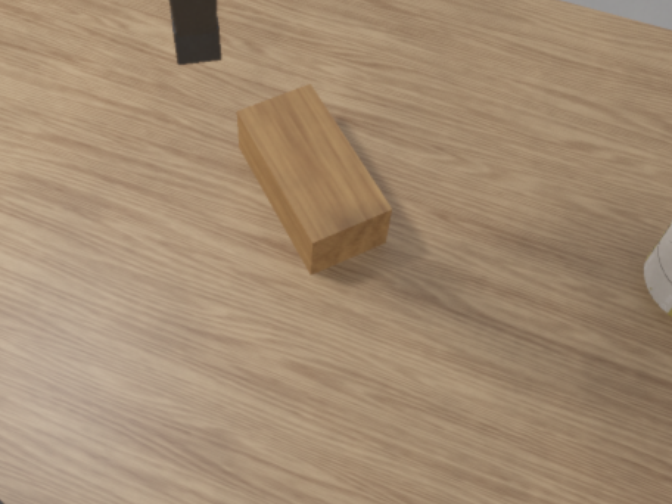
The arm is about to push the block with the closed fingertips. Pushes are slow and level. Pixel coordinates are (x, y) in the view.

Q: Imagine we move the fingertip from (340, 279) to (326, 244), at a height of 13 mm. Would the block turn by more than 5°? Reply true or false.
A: false
